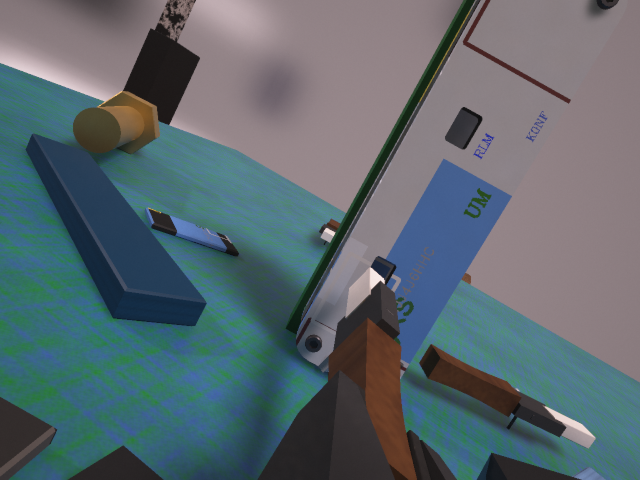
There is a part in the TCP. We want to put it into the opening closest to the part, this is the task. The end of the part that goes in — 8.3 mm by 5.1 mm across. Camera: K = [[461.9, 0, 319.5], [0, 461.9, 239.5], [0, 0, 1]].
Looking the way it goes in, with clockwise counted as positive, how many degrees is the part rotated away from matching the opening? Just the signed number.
+13
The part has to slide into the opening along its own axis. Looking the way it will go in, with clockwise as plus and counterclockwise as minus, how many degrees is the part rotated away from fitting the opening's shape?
+13°
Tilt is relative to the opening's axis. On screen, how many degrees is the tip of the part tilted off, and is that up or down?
7°, up
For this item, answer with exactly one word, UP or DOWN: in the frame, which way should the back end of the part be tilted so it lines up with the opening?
UP
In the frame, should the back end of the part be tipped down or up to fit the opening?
up
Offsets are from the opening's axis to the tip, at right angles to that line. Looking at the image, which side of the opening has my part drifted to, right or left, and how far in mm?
Left, 3.6 mm
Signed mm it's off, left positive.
3.6 mm
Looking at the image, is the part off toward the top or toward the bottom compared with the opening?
It's off toward the bottom of the image.
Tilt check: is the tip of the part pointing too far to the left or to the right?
right
